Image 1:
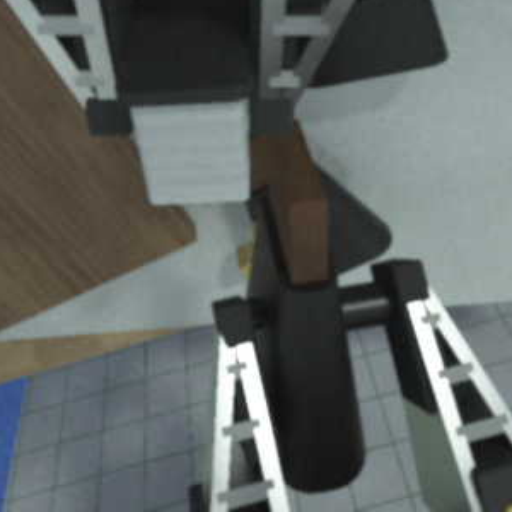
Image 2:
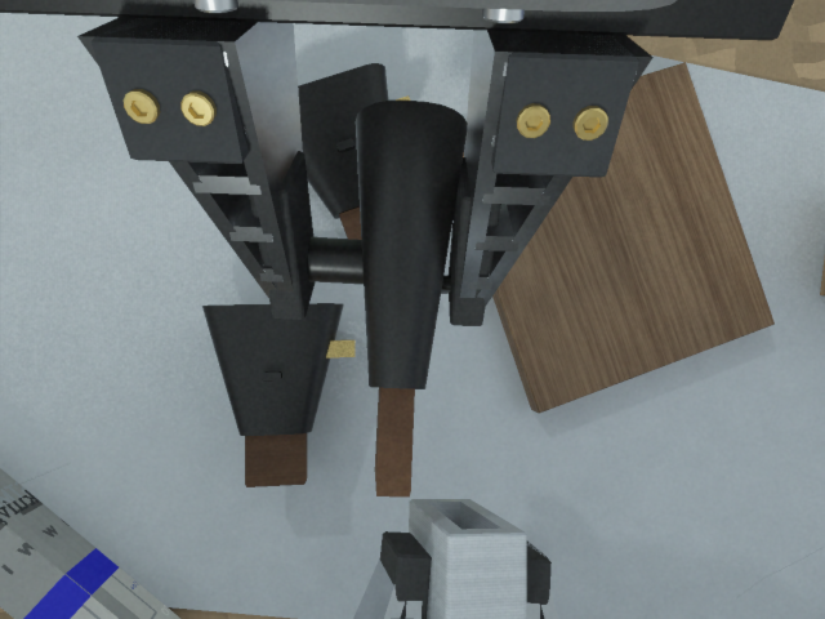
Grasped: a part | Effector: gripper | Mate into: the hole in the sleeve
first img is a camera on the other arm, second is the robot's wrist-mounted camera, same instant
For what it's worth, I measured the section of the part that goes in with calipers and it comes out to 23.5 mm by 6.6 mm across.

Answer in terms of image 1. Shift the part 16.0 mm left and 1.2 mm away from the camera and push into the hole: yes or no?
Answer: No. Twist the part 8° counterclockwise, as seen from its tail end. Then make that move, and slide it straight in.
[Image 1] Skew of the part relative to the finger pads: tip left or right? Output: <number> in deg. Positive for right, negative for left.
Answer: 0
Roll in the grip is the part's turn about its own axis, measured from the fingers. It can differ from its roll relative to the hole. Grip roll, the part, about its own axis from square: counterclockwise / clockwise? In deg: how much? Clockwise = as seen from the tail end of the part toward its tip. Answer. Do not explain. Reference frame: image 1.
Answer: counterclockwise, 5°
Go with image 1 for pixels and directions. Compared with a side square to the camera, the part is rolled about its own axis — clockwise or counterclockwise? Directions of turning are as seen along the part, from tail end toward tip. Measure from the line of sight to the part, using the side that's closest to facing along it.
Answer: clockwise
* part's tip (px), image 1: [294, 158]
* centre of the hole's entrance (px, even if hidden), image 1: [203, 135]
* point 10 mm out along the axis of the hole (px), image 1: [208, 175]
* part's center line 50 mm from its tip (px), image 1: [298, 322]
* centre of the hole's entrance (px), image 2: [461, 513]
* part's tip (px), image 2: [390, 485]
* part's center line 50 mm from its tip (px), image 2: [401, 255]
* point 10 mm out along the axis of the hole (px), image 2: [462, 466]
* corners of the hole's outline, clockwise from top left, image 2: [427, 502], [460, 501], [502, 528], [461, 529]
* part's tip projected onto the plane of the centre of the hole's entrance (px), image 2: [389, 515]
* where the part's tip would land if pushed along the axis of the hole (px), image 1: [294, 133]
